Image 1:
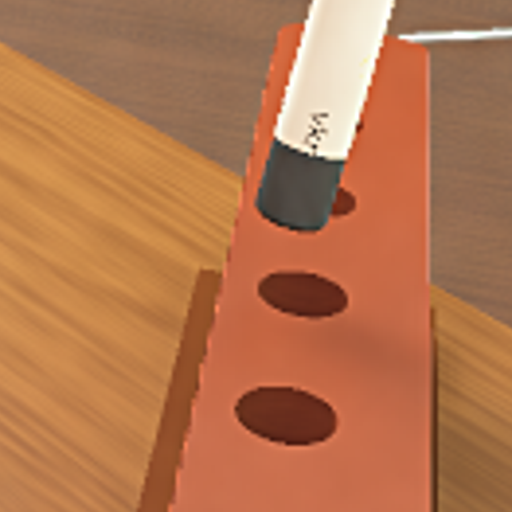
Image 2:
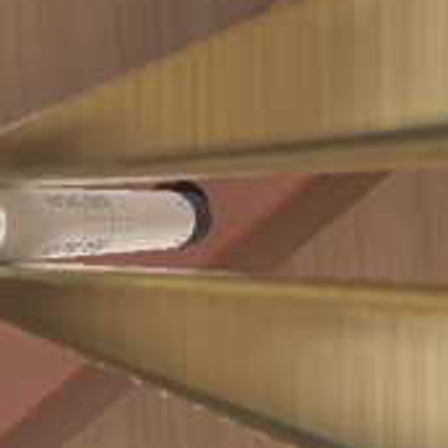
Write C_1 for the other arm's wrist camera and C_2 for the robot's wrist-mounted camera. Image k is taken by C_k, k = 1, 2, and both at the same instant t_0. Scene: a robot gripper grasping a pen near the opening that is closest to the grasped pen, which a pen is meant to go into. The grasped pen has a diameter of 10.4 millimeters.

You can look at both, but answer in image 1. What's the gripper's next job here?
Swing the pen's tail end 8° left and 10° towards the camera, pivoting on its leading end. Move the pen 3.4 mm right and 0.9 mm away from the camera. Then guide it straight in.
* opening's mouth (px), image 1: (302, 293)
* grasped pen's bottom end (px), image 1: (288, 220)
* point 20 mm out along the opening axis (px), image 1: (321, 163)
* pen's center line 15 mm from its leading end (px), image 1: (318, 117)
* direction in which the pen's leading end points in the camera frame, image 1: [-0.26, 0.96, 0.13]
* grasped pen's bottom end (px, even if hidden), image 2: (186, 219)
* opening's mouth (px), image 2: (176, 209)
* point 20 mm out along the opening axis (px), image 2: (166, 209)
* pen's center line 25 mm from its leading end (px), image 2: (141, 220)
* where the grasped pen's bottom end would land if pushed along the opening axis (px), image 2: (191, 219)
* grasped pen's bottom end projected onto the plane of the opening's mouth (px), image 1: (278, 293)
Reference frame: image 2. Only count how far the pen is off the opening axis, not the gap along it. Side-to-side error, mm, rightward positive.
2.9 mm
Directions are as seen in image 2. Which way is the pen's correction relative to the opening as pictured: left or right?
Left
